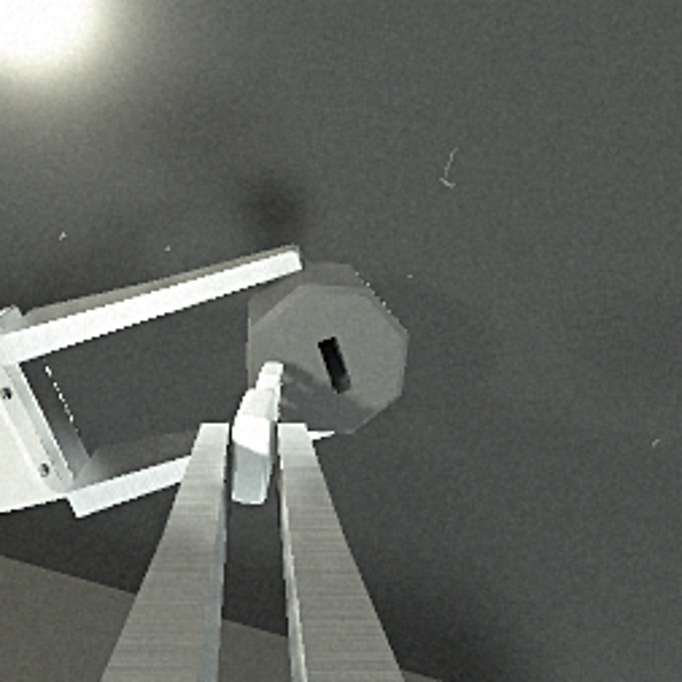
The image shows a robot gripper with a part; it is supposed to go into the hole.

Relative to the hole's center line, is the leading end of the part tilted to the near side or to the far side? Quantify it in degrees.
Far side, 5 deg
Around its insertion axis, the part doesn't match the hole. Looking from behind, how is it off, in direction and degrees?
Clockwise by 22°
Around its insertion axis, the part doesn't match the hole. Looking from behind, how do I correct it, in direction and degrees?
Counter-clockwise by 22°
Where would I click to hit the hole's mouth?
[335, 365]
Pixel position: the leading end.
[272, 387]
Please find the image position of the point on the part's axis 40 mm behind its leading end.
[254, 445]
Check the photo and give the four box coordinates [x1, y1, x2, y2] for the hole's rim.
[317, 336, 353, 394]
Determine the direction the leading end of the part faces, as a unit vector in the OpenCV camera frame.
[0.15, -0.24, 0.96]
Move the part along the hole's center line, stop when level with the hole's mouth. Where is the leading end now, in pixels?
[271, 378]
